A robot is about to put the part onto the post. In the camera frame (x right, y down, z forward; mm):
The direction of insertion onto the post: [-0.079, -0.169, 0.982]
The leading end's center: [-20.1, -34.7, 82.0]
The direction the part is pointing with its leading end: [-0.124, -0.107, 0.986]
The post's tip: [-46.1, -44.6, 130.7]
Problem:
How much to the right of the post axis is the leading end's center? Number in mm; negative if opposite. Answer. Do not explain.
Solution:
22.0

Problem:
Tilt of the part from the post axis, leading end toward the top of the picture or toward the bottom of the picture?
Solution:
down

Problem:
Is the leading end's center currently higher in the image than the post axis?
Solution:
no

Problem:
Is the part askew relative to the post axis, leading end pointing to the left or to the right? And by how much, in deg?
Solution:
left, 2.6°
